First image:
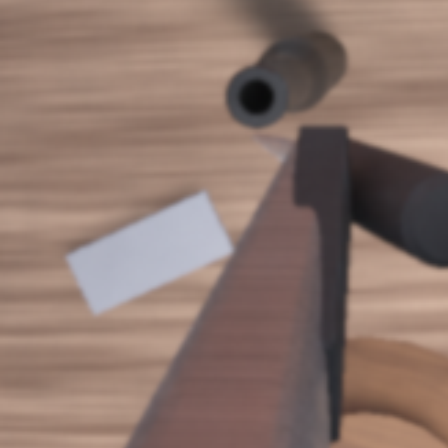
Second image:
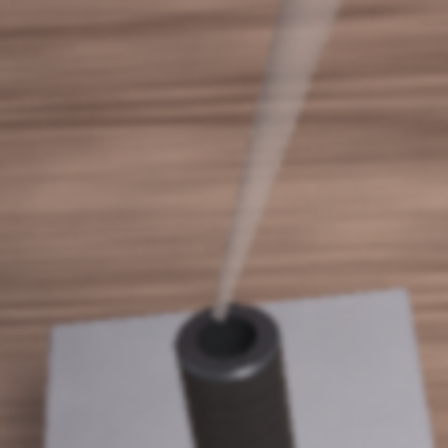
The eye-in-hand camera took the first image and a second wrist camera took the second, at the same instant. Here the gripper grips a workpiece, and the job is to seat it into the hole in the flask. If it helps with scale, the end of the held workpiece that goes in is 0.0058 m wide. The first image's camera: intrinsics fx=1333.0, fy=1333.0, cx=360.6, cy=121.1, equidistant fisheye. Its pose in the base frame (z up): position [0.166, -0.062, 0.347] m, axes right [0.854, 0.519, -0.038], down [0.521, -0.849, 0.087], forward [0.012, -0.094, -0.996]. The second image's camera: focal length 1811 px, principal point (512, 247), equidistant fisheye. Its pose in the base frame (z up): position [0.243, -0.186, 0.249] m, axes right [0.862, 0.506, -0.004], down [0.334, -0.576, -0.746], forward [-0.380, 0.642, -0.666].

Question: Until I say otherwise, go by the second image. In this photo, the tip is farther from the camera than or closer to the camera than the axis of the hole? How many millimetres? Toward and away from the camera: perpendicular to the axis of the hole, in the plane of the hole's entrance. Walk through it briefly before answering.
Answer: Tip at (218, 314), hole at (226, 337)
Gap along the axis ≈ 8.8 mm
Pushed straight in, it lands at (228, 378)
Its miss has a component of 40.8 px closer to the camera
Scale that way ≈ 7.0 px/mm
Offset = 40.8 / 7.0 = 5.8 mm
Answer: 5.8 mm closer

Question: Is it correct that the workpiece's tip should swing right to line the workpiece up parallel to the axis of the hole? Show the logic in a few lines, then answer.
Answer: Tip at (218, 314)
30 mm back along its center line: (289, 70)
If it were straight, that would be at (179, 60)
The difference has a component of 106.9 px right
At about 11.72 px/mm, that's 106.9 / 11.72 = 9.1 mm
Its back end leans asin(9.1 / 30) = 18° that way, so its tip points left
Answer: Yes
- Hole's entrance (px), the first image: (256, 97)
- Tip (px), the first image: (254, 136)
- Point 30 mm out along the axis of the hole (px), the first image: (233, 111)
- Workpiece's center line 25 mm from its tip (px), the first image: (288, 150)
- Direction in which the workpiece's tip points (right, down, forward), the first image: [-0.27, -0.08, 0.96]
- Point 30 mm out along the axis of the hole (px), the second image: (191, 100)
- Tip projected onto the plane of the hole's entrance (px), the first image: (260, 131)

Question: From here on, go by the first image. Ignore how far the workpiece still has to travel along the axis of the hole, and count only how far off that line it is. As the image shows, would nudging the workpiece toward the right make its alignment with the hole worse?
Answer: Yes
